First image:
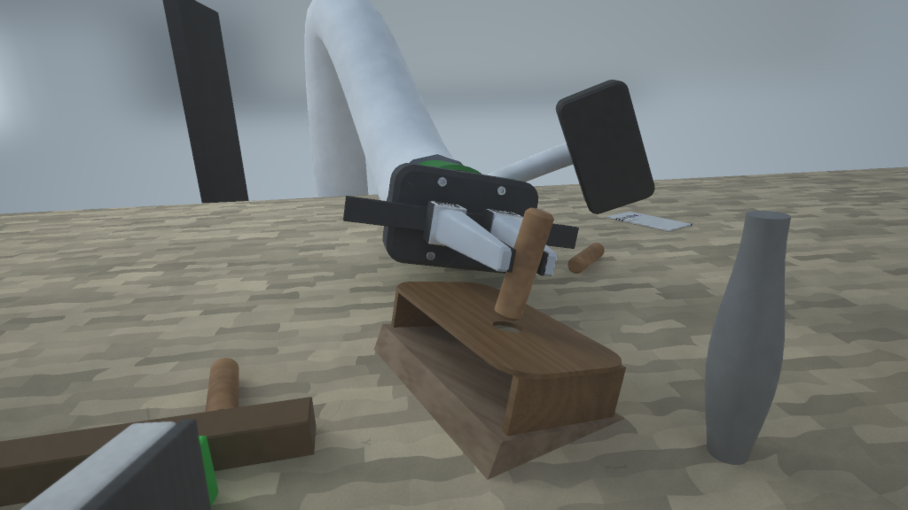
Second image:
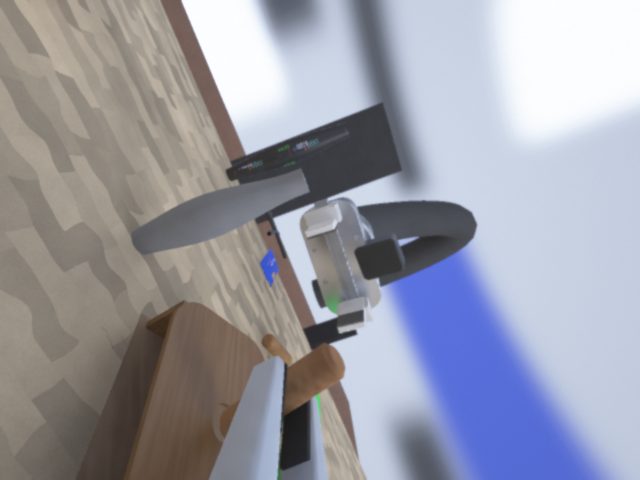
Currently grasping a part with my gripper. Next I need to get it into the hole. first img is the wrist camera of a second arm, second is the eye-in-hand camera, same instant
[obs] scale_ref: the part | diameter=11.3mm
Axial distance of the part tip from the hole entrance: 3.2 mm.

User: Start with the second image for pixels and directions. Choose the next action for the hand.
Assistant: Swing the part's tail end 6.7° toward the bottom of the picture, pivoting on its tip. Shift the part 2.2 mm toward the top of the picture and 2.5 mm away from the viewer. Then guide it straight in.
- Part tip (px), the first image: [506, 316]
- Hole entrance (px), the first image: [507, 326]
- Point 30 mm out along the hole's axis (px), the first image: [521, 253]
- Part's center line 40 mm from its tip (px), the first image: [537, 221]
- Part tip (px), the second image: [229, 428]
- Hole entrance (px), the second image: [224, 422]
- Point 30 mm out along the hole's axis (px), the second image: [298, 387]
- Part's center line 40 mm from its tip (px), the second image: [326, 364]
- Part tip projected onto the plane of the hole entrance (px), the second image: [221, 431]
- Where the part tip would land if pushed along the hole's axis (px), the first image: [505, 323]

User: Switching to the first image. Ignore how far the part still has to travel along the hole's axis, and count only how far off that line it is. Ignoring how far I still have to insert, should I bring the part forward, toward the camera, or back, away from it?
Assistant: I should bring it forward.

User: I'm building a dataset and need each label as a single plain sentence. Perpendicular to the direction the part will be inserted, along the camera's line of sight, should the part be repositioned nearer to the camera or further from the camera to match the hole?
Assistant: It should be repositioned nearer to the camera.
